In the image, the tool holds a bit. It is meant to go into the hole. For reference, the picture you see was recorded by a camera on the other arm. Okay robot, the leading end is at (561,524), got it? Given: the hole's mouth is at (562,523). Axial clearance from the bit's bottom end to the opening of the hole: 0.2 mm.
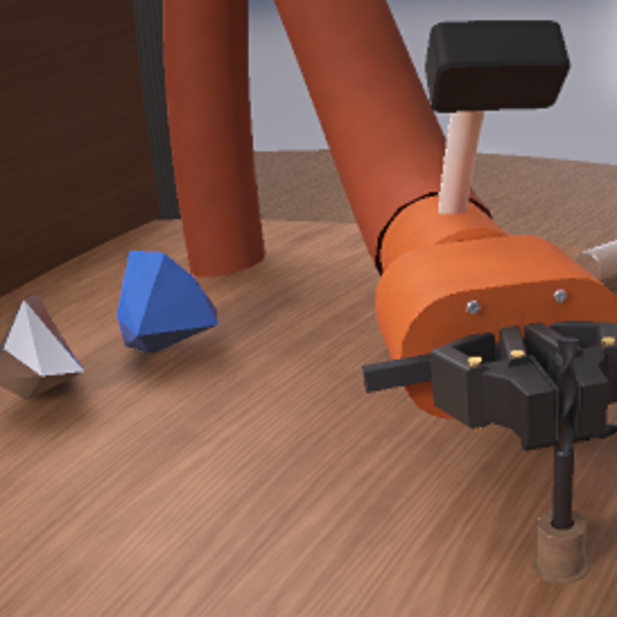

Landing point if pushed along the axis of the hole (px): (561,524)
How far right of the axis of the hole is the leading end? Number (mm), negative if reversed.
-0.2
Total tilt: 0 degrees
